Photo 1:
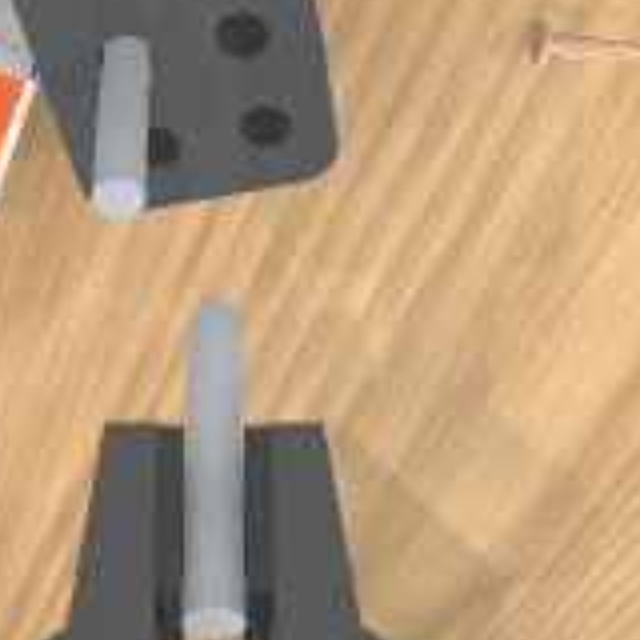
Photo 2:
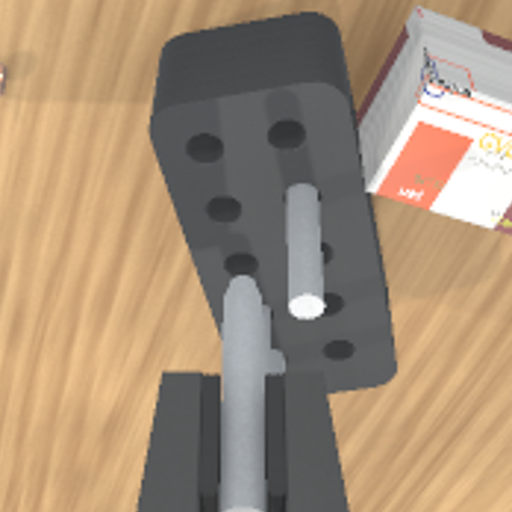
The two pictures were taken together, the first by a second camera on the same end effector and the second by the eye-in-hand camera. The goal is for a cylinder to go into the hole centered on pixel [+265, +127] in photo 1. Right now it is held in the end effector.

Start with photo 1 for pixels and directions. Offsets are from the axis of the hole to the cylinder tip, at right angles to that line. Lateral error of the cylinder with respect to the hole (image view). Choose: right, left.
Left
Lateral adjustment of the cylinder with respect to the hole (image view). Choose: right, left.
Right
